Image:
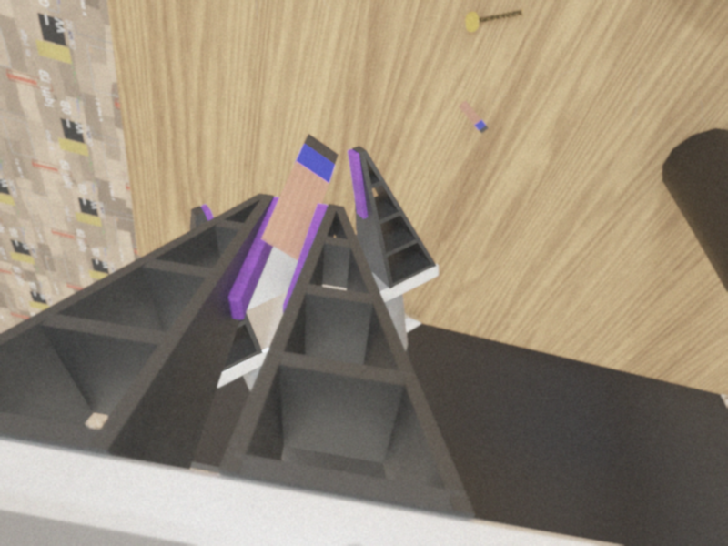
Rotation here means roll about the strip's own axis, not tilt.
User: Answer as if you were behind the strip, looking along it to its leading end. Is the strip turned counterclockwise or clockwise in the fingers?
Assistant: Clockwise
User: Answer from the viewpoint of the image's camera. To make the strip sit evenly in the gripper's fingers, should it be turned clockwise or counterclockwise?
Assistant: Counterclockwise
